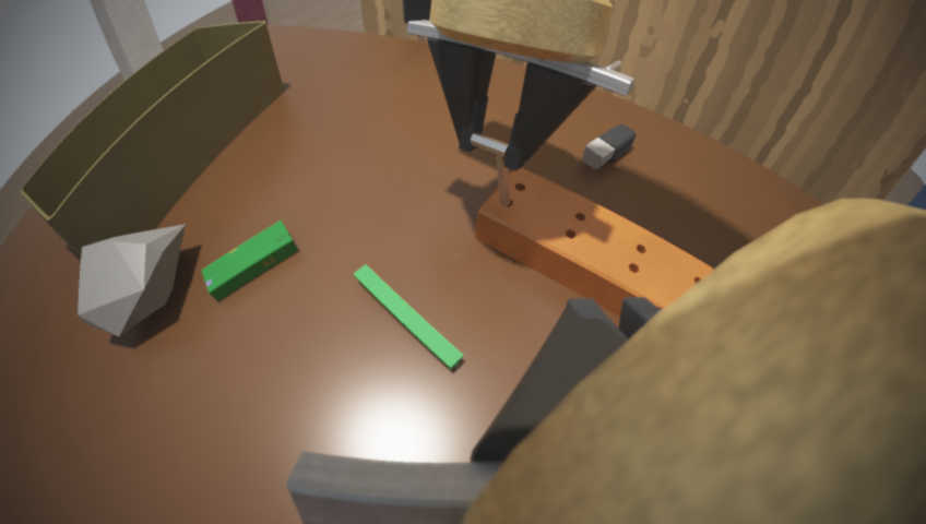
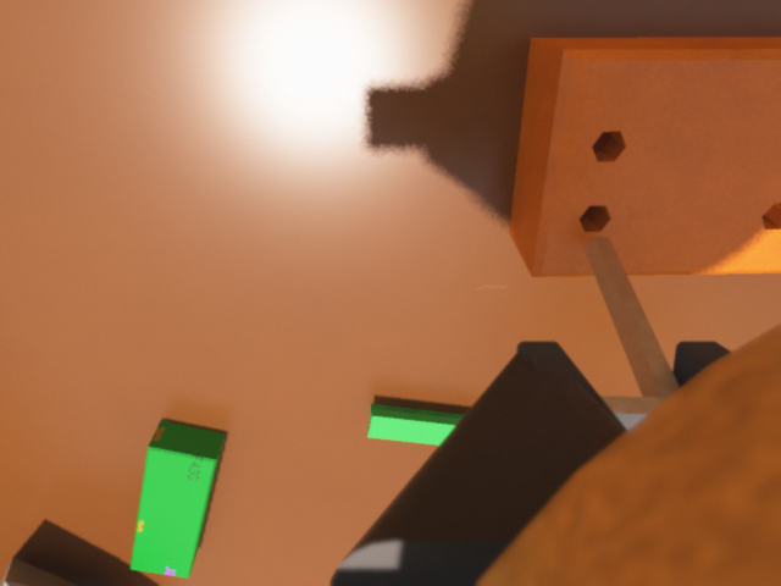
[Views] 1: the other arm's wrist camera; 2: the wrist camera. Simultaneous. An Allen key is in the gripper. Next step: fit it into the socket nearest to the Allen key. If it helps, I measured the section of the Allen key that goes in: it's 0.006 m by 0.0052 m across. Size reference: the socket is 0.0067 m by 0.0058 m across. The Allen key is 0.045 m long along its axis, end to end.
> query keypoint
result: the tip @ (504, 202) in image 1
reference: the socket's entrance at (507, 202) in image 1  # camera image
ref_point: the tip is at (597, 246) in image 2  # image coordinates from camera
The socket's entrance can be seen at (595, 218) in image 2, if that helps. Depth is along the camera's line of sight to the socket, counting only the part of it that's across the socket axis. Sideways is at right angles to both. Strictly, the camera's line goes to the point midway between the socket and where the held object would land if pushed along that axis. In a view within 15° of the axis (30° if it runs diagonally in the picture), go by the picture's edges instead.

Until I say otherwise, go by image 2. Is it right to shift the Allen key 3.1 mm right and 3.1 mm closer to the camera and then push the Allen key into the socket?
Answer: Not yet. Swing the Allen key's back end 10° right and 5° closer to the camera, pivoting on its tip. Then make that move, and guide it straight in.
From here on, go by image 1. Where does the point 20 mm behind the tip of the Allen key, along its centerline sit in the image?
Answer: (503, 179)
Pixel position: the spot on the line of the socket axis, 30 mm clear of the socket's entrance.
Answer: (515, 161)
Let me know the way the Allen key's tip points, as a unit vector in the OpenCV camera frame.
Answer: [0.12, 0.44, 0.89]
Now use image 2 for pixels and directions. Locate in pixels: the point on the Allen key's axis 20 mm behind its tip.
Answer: (626, 313)
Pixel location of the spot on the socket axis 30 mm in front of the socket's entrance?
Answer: (662, 292)
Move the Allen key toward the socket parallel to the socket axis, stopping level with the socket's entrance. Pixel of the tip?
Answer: (591, 238)
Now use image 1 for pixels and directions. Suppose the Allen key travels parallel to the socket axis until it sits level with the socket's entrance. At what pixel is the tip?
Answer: (504, 207)
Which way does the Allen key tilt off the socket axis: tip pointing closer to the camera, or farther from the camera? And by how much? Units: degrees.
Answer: 9° farther
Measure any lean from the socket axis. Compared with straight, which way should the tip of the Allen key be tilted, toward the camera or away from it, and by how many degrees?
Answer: Toward the camera, 9°
